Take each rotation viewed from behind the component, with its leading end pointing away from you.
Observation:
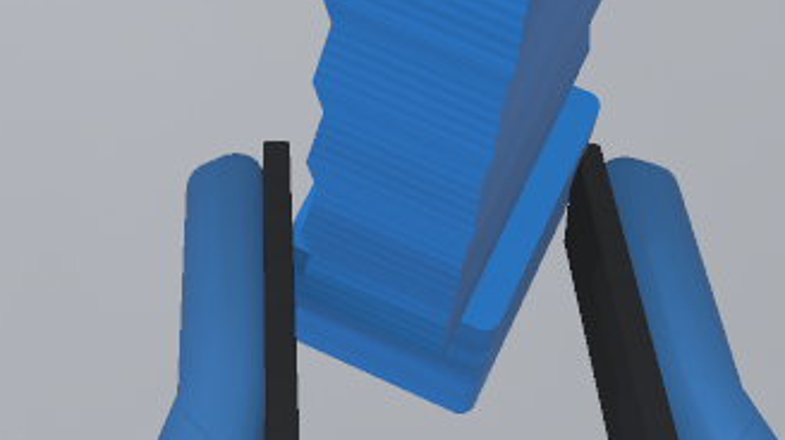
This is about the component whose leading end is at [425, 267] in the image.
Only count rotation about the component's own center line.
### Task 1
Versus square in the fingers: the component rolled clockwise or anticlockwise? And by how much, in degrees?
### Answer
26° clockwise

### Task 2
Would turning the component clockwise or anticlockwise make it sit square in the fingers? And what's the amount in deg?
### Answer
26° anticlockwise
